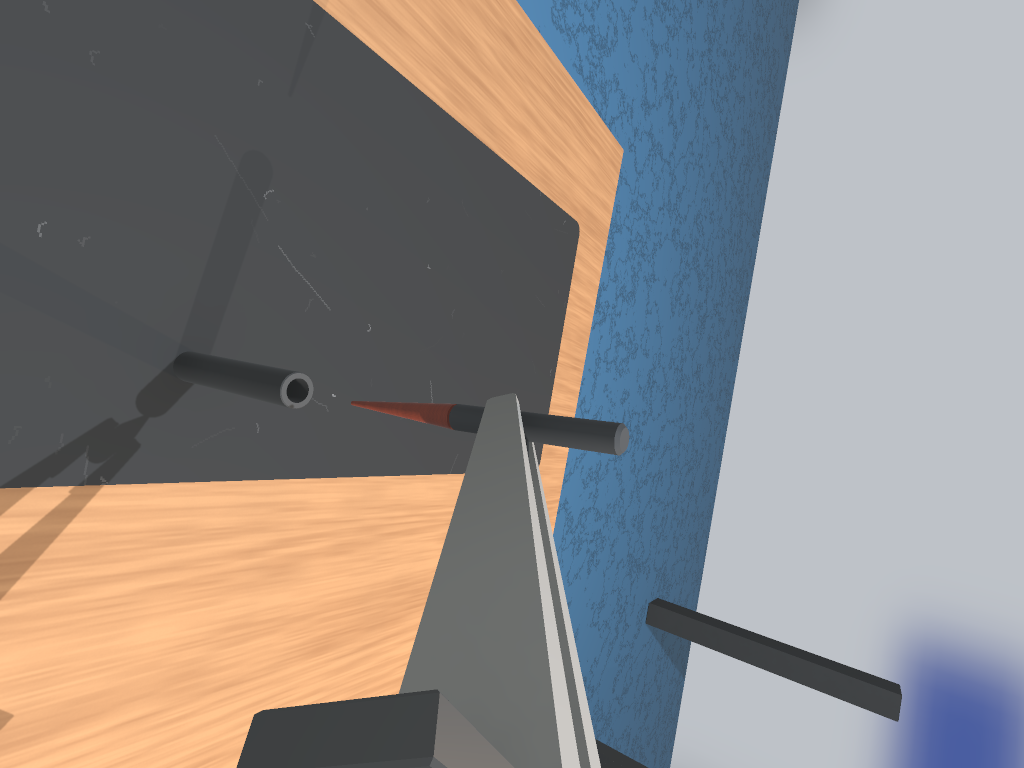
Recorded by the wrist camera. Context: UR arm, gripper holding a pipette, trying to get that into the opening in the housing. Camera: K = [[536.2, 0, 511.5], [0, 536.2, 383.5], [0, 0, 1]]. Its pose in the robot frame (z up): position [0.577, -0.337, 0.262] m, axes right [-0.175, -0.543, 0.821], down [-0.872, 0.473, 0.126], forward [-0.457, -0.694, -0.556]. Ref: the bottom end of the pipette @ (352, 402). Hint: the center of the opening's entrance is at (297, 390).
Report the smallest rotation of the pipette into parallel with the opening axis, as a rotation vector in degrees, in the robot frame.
[-2, -3, 0]

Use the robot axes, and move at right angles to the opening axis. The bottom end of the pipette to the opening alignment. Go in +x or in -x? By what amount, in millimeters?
1.9 mm +x

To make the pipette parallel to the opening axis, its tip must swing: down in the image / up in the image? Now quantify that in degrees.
3.2° up

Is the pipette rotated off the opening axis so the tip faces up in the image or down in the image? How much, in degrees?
3.2° down

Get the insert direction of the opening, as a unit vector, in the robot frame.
[0.00, 0.00, -1.00]

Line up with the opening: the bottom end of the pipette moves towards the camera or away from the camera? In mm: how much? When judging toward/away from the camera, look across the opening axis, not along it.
2.9 mm towards

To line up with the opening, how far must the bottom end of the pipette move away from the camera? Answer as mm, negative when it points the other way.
-2.9

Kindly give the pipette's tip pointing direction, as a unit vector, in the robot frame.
[-0.05, 0.03, -1.00]

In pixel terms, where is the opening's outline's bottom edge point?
(294, 402)

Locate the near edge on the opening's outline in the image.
(286, 388)

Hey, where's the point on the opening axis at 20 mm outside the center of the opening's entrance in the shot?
(331, 398)

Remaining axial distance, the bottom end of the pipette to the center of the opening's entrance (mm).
28.1 mm

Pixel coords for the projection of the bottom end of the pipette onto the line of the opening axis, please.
(346, 401)

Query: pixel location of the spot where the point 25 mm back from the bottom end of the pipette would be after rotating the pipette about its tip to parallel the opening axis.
(402, 414)
